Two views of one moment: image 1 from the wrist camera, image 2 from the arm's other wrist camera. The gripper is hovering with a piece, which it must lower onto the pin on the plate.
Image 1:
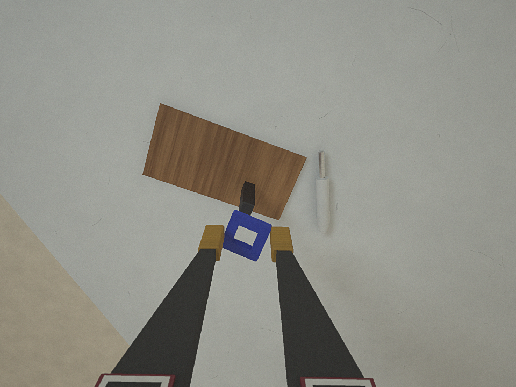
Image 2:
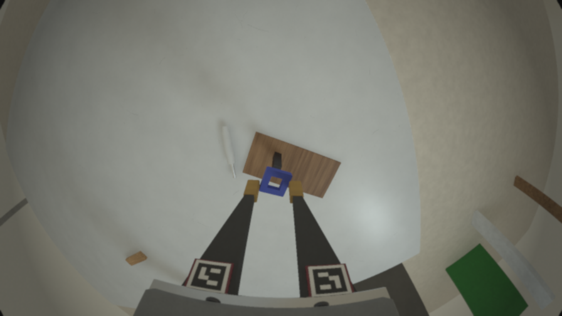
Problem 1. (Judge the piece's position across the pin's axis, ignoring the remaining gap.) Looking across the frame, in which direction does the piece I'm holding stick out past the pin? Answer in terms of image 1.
To the right.

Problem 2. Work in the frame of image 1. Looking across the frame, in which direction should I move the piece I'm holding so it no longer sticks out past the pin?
To the left.

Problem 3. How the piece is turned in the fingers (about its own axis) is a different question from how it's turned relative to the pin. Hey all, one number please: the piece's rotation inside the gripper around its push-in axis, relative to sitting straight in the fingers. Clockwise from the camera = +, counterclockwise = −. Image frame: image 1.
19.4°

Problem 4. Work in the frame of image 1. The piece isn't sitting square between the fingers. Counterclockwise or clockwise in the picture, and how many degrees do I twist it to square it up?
Counterclockwise, 19.4°

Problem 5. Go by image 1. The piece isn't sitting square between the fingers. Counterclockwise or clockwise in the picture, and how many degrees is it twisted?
Clockwise, 19.4°

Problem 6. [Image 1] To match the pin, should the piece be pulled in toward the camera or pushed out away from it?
Pulled in

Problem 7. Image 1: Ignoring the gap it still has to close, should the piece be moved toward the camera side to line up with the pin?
Yes

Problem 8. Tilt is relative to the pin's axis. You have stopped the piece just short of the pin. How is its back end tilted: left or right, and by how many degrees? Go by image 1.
Left, 8.3°

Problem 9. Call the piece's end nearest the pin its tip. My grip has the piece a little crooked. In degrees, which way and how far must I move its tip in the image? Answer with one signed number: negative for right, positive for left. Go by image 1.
8.3°
